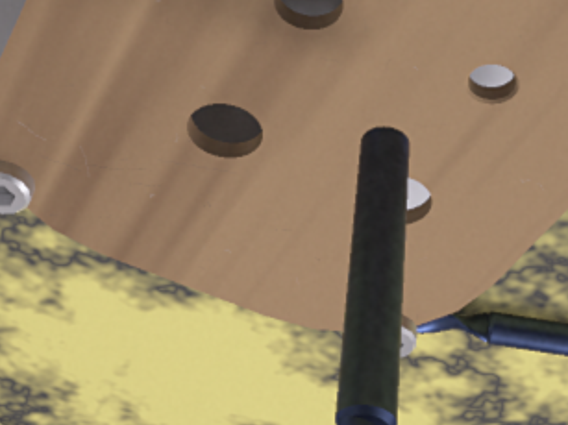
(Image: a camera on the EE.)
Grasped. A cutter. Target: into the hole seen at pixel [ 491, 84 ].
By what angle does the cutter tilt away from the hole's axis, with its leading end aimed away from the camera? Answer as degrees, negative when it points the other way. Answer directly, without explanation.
0

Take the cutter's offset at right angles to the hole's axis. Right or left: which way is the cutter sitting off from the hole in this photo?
left

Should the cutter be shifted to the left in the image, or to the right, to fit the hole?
It should be shifted to the right.

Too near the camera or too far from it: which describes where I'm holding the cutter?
Too near the camera.

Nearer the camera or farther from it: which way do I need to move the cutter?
Farther from it.

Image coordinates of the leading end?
(385,140)

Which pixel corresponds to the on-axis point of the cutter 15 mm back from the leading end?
(374,294)

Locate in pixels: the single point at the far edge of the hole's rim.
(491,101)

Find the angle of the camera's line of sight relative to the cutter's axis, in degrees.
47

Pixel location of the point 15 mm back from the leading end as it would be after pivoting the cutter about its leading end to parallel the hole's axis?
(374,294)

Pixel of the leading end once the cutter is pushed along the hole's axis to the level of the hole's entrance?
(390,65)
